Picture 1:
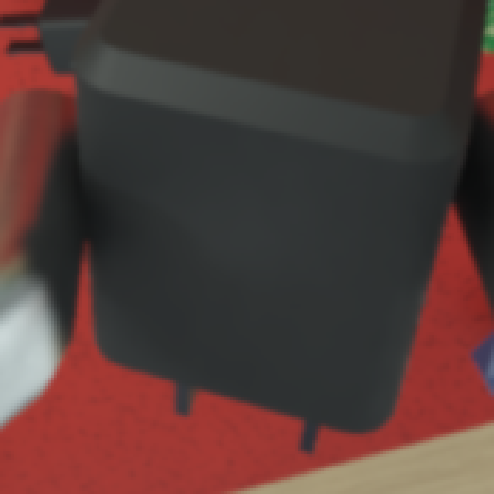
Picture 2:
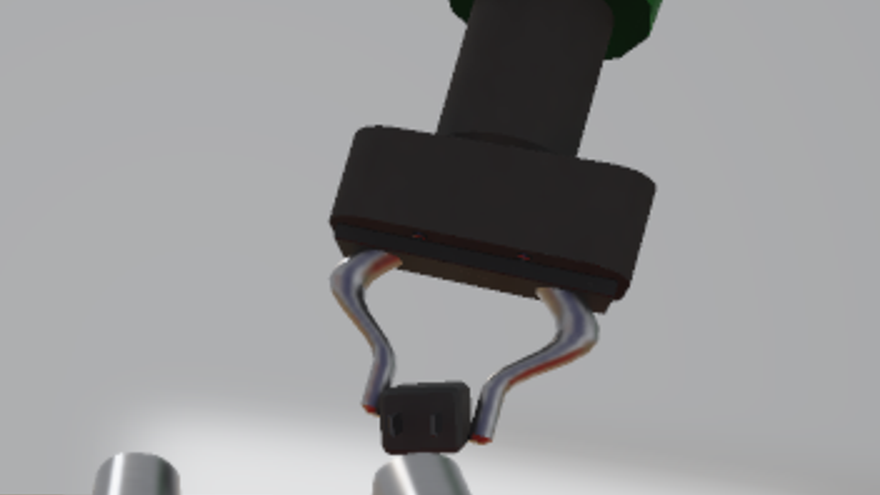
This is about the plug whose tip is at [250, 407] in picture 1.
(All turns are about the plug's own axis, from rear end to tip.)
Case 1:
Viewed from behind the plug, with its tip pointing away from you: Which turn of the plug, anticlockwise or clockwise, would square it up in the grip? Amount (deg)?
17.4 deg anticlockwise
